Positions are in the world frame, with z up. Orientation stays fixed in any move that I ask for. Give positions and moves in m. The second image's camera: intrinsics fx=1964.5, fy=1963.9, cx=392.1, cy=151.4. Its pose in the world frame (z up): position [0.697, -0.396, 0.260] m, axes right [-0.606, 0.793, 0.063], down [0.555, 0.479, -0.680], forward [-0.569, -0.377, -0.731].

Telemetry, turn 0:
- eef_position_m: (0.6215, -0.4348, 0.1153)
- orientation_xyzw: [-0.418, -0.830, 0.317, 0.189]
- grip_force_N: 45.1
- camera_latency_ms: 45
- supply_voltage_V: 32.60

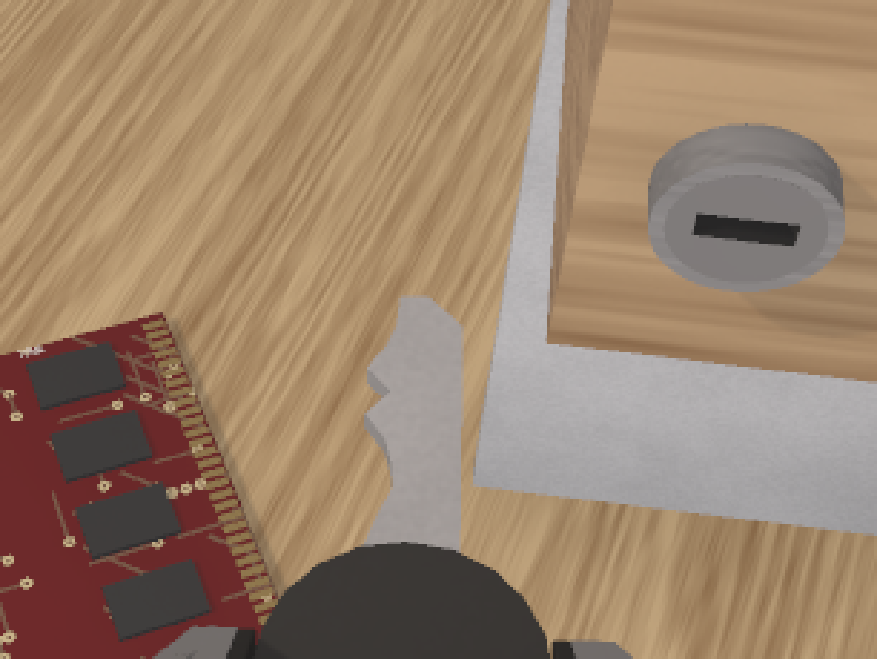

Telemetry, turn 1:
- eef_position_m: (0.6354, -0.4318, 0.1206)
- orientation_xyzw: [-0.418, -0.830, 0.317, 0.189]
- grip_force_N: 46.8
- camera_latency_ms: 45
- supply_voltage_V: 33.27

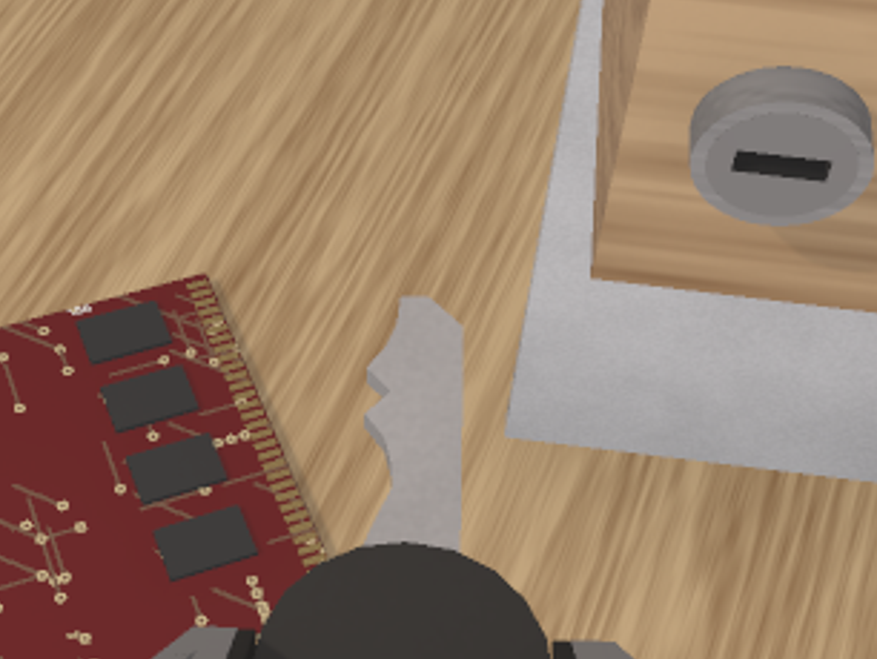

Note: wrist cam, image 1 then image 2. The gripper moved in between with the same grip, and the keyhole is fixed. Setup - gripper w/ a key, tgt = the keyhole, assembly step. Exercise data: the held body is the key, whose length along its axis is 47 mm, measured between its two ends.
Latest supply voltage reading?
33.27 V
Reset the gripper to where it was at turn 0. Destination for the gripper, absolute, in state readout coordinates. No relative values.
(0.6215, -0.4348, 0.1153)
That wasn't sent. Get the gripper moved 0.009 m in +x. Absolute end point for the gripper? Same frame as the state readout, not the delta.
(0.6444, -0.4318, 0.1206)
